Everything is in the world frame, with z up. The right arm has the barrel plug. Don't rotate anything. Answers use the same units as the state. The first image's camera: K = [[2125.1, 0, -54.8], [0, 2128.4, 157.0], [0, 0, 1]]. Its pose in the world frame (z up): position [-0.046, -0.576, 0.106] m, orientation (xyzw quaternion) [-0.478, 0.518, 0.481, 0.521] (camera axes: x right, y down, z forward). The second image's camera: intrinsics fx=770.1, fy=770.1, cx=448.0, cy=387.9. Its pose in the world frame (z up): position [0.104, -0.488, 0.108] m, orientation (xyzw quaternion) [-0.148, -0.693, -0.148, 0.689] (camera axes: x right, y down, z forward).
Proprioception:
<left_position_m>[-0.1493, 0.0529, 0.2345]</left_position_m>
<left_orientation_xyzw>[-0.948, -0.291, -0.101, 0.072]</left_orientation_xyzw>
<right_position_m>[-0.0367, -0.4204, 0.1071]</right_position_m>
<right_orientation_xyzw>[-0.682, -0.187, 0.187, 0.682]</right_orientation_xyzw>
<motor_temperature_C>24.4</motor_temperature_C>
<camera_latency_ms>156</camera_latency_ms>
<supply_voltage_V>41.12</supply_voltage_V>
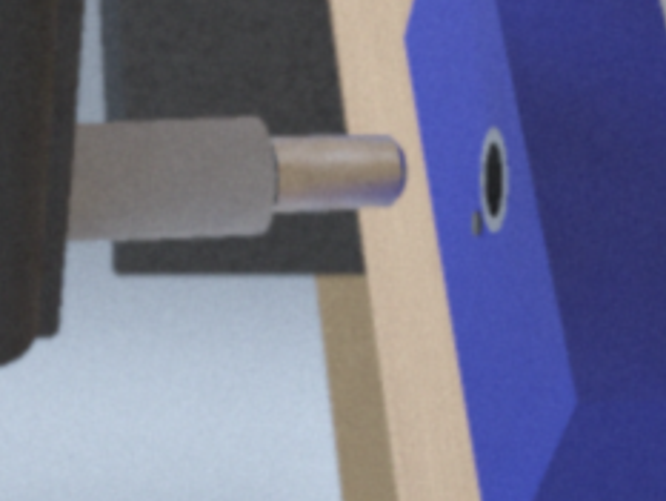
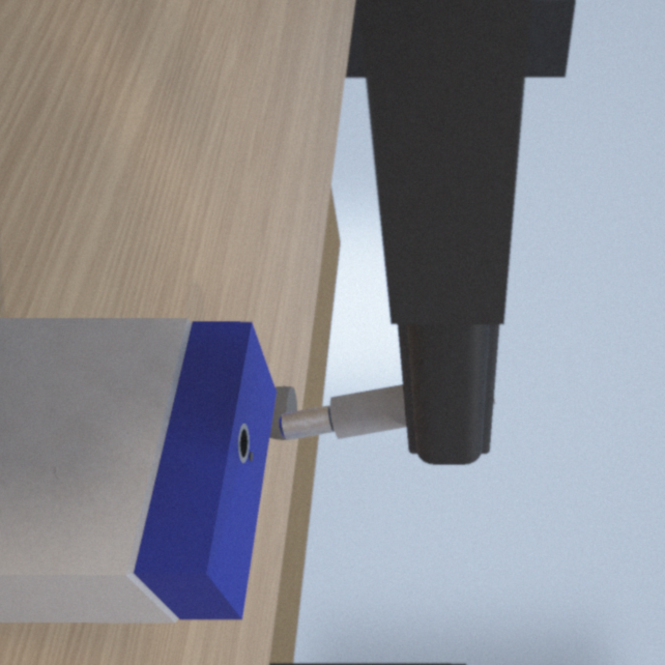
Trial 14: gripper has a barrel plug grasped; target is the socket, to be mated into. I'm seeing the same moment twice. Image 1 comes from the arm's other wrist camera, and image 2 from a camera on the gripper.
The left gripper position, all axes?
[-0.1493, 0.0529, 0.2345]
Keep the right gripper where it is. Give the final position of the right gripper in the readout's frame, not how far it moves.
[-0.0367, -0.4204, 0.1071]
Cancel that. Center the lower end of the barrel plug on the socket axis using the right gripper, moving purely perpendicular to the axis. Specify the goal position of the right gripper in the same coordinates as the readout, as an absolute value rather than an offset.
[-0.0372, -0.4166, 0.1071]
